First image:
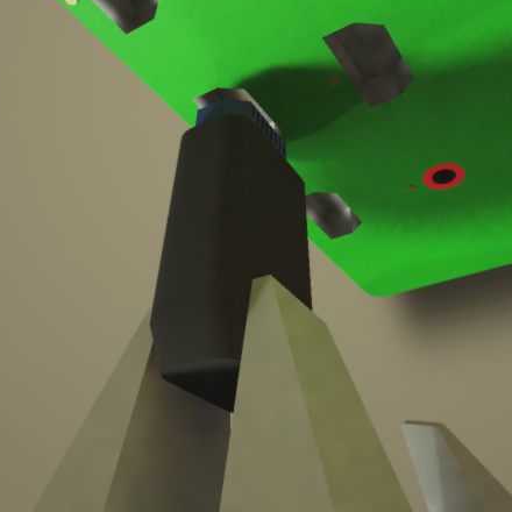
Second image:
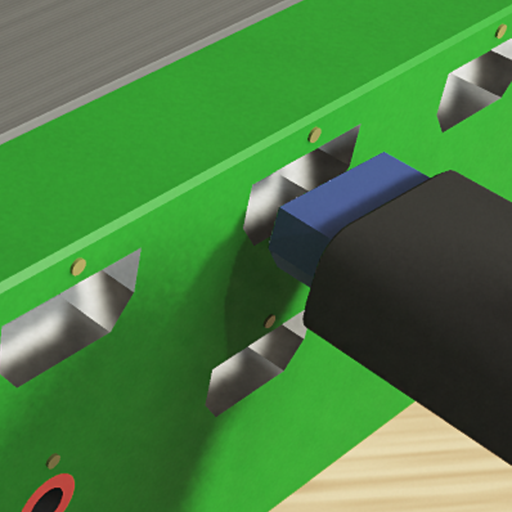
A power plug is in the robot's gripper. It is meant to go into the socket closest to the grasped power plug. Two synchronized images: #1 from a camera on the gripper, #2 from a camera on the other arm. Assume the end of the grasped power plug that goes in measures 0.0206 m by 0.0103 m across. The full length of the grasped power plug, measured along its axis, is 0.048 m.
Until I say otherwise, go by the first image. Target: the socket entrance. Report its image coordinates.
(242, 121)
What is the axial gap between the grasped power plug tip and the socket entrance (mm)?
3.7 mm
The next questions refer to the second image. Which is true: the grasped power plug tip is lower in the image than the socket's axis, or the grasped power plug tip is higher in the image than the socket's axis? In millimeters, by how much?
lower, 1.0 mm
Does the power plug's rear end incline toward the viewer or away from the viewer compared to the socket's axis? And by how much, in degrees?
0°
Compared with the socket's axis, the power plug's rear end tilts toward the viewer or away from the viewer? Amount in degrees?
0°
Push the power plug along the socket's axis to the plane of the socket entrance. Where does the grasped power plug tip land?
(297, 197)
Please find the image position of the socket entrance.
(299, 189)
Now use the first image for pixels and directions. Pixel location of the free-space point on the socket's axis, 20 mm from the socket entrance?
(237, 199)
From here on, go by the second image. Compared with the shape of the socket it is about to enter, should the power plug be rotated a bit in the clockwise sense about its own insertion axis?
No
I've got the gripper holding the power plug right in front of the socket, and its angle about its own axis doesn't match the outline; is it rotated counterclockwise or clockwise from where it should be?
It's rotated 2° clockwise from where it should be.
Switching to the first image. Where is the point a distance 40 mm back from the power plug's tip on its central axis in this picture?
(238, 328)
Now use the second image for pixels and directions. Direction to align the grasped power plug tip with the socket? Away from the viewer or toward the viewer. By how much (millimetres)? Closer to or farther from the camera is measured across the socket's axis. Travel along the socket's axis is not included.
toward, 0.9 mm
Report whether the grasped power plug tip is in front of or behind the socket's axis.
behind
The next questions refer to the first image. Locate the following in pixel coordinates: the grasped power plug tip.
(247, 131)
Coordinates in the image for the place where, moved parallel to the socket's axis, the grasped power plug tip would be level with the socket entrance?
(248, 118)
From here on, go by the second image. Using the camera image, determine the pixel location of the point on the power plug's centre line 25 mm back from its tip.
(500, 320)
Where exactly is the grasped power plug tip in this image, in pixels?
(321, 211)
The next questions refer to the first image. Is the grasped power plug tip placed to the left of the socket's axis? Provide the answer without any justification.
no
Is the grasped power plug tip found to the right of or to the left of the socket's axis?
right
